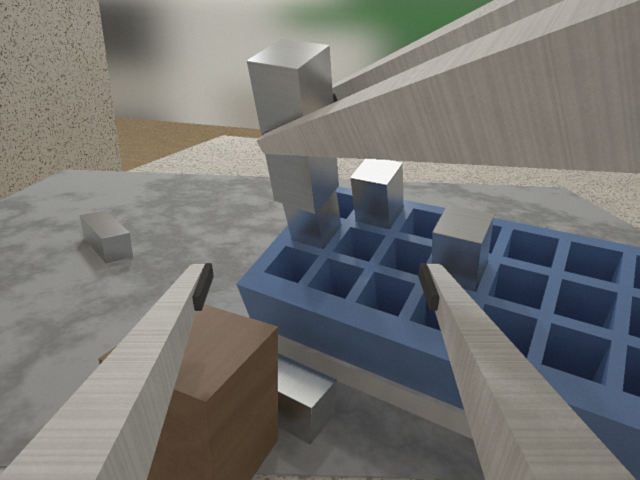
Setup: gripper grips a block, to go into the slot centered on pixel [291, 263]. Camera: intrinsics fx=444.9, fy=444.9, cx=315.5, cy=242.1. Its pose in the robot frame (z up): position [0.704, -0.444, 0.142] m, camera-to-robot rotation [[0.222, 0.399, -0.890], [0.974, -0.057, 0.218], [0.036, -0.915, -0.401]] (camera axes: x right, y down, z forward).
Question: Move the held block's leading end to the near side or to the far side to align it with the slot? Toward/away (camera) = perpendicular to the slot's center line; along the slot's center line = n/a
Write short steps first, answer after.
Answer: Tip at (306, 193), slot at (291, 263)
Gap along the axis ≈ 44.4 mm
Pushed straight in, it lands at (322, 270)
Its miss has a component of 14.3 px to the near side
Scale that way ≈ 1.48 px/mm
Offset = 14.3 / 1.48 = 9.7 mm
Answer: Far side
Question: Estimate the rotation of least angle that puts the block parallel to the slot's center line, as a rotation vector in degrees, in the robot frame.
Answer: [3, -3, -1]
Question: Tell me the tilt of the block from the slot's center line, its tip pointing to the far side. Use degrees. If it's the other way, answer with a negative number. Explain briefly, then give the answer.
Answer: If it were straight, the block would be seen about 55° from end-on
It's seen about 53° from end-on
Its rear end leans 55 - 53 = 2° to the near side, so its tip points to the far side
Answer: +2
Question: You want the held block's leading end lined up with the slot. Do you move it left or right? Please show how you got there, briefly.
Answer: Tip at (306, 193), slot at (291, 263)
Gap along the axis ≈ 44.4 mm
Pushed straight in, it lands at (322, 270)
Its miss has a component of 28.8 px right
Scale that way ≈ 2.12 px/mm
Offset = 28.8 / 2.12 = 13.6 mm
Answer: Left
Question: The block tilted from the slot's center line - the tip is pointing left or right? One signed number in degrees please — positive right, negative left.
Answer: -3
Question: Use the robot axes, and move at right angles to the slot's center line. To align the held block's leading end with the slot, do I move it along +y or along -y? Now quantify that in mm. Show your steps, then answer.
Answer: Move right ≈ -13.6 mm, along [0.10, 0.97, 0.23]
Move to the far side ≈ 9.7 mm, along [-0.96, 0.03, 0.28]
y: -13.6 × 0.97 + 9.7 × 0.03 = -12.9 mm
Answer: -y, 12.9 mm
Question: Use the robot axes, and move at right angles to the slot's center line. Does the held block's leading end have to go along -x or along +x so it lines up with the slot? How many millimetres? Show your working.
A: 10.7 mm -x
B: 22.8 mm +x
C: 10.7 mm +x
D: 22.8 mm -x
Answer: Move right ≈ -13.6 mm, along [0.10, 0.97, 0.23]
Move to the far side ≈ 9.7 mm, along [-0.96, 0.03, 0.28]
x: -13.6 × 0.1 + 9.7 × -0.96 = -10.7 mm
Answer: A
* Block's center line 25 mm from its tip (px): (299, 138)
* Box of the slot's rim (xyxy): [263, 245, 319, 283]
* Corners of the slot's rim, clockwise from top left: (285, 245), (319, 255), (298, 283), (263, 272)
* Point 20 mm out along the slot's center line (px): (283, 232)
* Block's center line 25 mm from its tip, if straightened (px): (295, 137)
